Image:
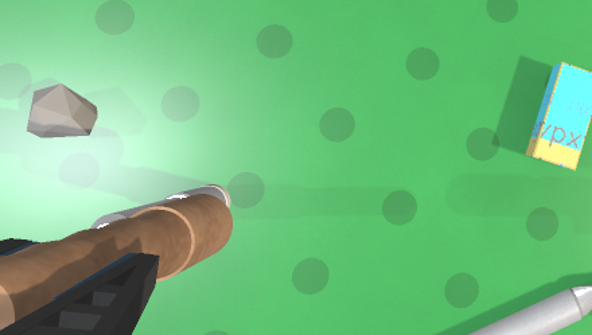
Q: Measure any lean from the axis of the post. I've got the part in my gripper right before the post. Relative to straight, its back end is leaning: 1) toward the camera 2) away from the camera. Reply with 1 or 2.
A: 2
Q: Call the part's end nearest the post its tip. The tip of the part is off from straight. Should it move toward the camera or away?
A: away
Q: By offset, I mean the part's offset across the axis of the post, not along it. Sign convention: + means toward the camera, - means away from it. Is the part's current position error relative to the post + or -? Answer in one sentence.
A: The error is +.
